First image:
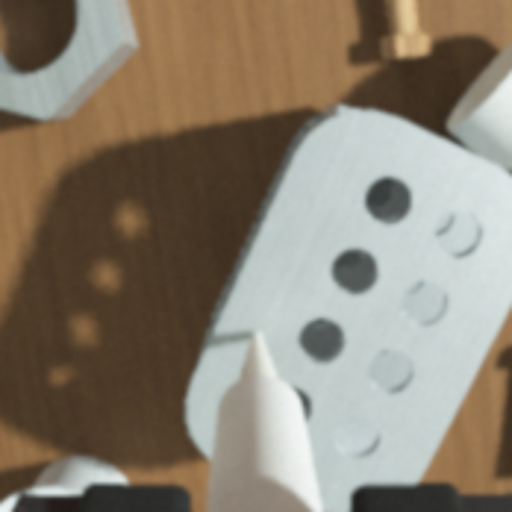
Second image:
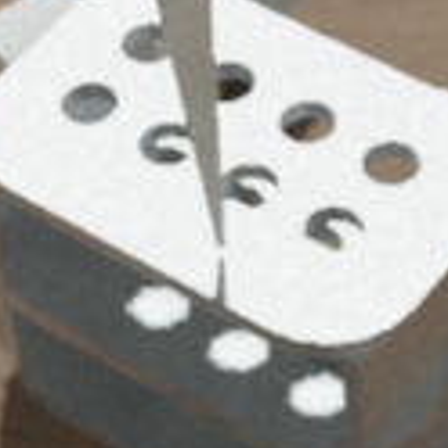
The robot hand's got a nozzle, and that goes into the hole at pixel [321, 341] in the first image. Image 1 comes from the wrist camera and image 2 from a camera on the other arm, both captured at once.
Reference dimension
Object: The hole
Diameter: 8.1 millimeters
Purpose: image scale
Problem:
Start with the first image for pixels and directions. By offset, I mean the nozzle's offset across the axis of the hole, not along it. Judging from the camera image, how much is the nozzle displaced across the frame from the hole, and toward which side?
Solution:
11.2 mm toward the left
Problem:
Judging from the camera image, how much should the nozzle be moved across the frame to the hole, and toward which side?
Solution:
11.2 mm toward the right
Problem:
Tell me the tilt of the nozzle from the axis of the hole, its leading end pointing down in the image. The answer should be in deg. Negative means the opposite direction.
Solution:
3
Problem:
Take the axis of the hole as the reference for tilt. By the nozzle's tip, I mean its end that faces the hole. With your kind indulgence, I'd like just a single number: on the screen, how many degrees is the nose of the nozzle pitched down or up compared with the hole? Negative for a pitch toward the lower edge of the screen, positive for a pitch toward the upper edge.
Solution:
-3°
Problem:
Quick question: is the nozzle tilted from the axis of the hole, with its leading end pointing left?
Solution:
yes
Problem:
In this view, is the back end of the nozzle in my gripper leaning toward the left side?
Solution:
No
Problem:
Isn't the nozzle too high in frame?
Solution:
Yes
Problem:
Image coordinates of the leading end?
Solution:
(256, 335)
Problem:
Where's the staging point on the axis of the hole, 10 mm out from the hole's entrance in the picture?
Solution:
(324, 356)
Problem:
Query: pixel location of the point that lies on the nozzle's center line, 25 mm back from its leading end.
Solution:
(257, 370)
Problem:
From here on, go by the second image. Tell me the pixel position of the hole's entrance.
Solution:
(249, 185)
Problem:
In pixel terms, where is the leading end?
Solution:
(221, 245)
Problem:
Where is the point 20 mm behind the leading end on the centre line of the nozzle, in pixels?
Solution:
(204, 138)
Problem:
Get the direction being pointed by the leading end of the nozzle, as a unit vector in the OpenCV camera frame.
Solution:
[0.10, 0.72, 0.69]
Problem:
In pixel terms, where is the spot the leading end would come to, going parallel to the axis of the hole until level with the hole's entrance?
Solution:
(221, 250)
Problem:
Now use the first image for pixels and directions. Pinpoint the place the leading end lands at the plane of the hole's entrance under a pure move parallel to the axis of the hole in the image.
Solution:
(256, 333)
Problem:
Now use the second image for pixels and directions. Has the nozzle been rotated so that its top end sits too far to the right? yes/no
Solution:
no
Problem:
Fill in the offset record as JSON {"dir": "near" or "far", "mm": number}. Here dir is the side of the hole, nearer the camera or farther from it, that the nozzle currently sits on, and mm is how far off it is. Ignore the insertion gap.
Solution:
{"dir": "near", "mm": 10.5}
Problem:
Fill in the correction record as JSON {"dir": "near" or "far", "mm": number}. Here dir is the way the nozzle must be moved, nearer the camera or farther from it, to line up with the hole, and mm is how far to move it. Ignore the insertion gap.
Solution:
{"dir": "far", "mm": 10.5}
